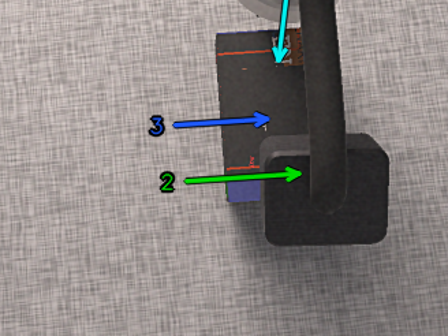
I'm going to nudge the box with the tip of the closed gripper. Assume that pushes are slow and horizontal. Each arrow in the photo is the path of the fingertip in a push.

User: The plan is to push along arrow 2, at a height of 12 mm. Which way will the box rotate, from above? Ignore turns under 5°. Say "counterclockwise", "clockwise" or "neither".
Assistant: counterclockwise
